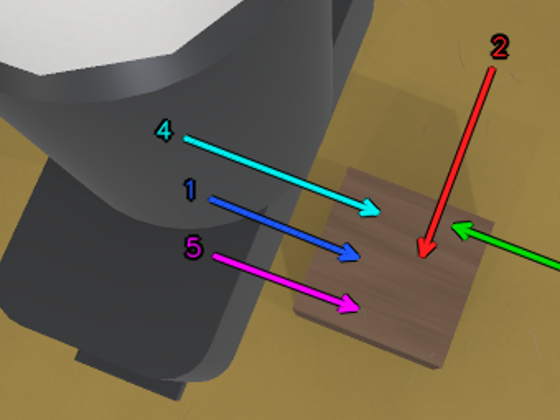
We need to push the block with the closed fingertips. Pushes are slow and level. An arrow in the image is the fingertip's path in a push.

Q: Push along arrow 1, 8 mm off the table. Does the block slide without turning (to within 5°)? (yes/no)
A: yes

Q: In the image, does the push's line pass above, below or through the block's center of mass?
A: Through it

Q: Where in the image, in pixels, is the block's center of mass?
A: (392, 270)

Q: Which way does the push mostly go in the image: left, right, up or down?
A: right
